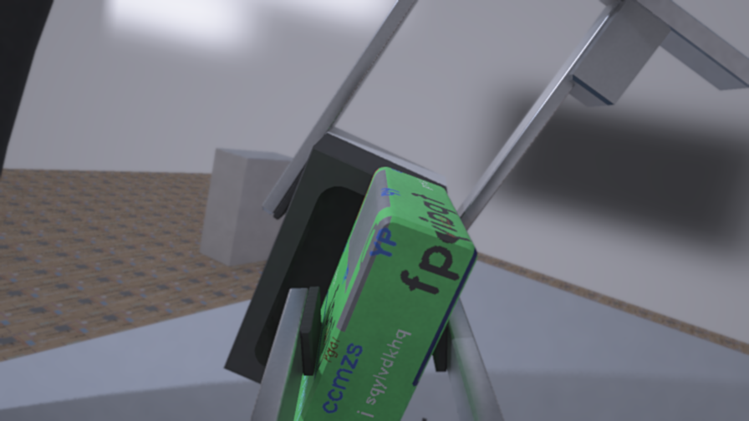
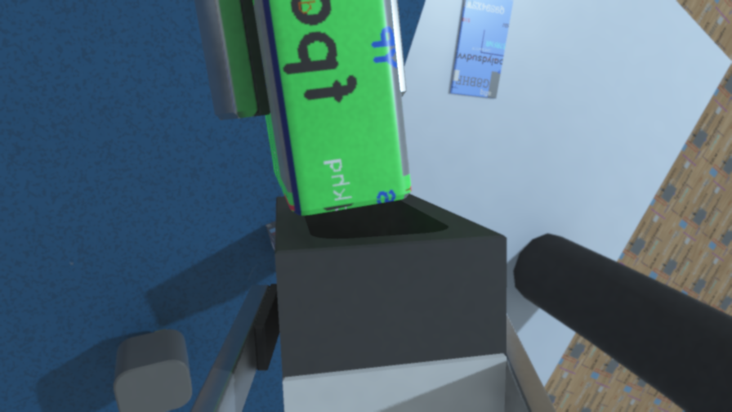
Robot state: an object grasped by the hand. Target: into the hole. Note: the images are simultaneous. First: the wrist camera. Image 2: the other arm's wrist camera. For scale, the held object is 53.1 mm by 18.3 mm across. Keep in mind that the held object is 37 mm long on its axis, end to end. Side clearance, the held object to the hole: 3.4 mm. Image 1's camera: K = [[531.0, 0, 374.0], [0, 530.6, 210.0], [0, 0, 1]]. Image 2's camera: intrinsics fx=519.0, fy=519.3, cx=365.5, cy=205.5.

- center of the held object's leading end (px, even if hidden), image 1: [374, 273]
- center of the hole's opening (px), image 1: [327, 294]
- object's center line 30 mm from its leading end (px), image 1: [376, 338]
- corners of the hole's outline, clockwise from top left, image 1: [326, 178], [416, 219], [328, 395], [248, 361]
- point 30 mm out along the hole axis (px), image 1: [302, 358]
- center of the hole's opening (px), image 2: [359, 210]
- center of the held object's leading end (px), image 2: [328, 183]
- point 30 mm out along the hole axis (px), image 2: [354, 73]
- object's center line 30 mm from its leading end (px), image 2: [305, 20]
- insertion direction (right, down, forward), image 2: [0.04, 0.99, 0.14]
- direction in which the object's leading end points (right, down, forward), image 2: [0.12, 0.97, 0.20]
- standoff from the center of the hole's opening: 7.9 mm
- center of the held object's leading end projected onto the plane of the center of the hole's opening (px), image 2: [330, 224]
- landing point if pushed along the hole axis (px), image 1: [377, 260]

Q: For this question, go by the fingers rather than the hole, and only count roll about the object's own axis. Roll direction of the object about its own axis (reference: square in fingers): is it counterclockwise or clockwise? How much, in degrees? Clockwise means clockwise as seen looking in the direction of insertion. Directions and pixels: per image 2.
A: clockwise, 22 degrees

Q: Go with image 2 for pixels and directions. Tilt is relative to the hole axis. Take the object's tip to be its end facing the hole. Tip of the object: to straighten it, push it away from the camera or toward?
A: Toward

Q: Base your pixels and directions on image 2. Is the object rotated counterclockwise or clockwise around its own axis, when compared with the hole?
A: counterclockwise

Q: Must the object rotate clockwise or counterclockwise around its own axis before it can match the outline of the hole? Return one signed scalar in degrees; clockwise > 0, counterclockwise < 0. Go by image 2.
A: 3

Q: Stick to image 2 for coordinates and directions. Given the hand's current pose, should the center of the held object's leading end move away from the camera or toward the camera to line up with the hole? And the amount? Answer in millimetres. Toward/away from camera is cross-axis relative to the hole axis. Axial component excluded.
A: away, 15.9 mm

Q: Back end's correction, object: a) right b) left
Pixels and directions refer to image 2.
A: a

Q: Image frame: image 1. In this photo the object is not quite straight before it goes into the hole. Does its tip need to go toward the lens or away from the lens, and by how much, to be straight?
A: Toward the lens, 2°

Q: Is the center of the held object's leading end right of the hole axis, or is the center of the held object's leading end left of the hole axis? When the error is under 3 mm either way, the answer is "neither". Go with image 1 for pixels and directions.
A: right

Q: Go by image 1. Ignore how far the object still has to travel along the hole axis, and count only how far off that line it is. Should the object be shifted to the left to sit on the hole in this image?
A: Yes
